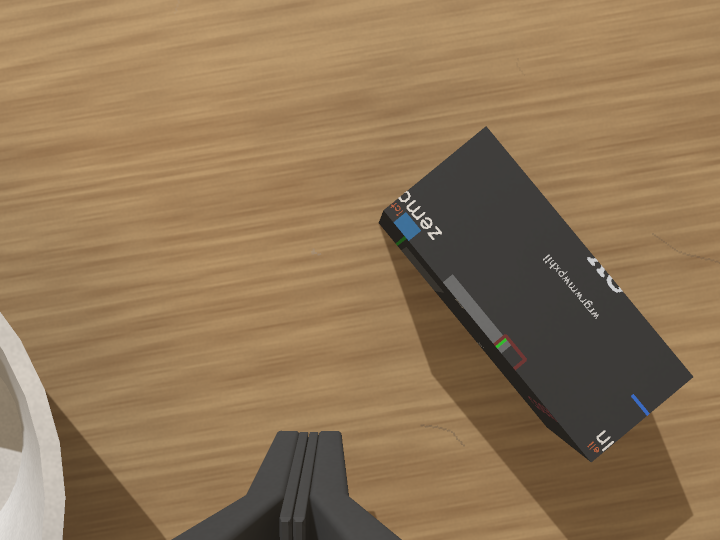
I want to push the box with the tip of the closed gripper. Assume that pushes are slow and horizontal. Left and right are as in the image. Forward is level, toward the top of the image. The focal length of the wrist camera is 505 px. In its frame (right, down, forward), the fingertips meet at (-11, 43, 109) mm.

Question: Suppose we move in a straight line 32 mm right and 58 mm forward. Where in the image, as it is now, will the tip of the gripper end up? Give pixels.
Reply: (456, 200)

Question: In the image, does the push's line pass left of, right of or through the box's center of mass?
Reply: Left of it

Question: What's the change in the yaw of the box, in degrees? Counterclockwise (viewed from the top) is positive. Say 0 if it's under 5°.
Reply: -35
